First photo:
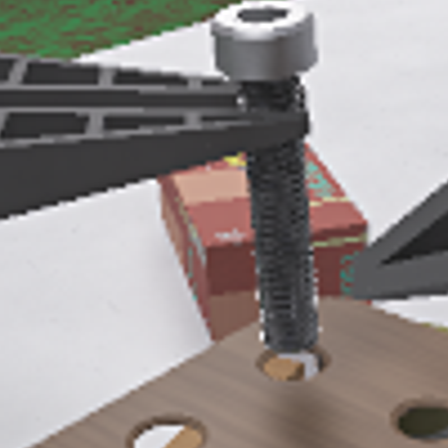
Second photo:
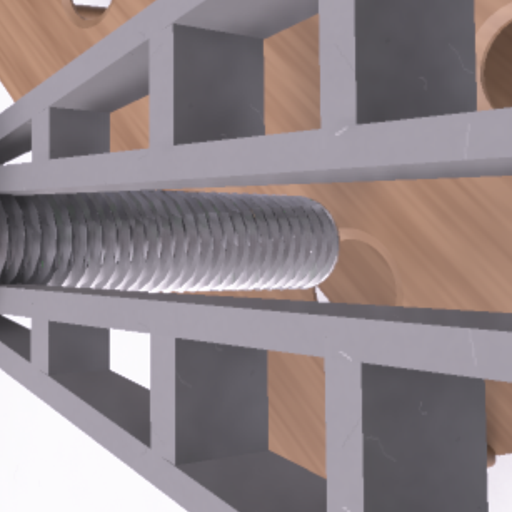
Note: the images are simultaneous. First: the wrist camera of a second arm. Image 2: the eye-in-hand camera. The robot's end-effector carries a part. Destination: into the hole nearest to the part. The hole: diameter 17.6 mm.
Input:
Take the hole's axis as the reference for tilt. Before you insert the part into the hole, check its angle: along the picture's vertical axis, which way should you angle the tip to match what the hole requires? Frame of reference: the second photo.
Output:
Up
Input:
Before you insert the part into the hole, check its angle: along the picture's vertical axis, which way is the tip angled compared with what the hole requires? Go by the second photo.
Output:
Down
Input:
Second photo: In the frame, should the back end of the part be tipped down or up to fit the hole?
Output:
down
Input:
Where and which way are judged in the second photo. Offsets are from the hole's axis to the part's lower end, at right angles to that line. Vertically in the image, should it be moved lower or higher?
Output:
Lower
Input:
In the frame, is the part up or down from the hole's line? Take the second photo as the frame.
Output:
It's up from the line in the frame.
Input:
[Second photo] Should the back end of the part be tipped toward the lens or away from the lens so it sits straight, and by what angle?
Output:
Away from the lens, 2°
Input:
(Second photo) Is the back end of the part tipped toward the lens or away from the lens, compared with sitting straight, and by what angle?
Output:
Toward the lens, 2°
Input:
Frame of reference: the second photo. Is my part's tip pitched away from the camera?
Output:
Yes.
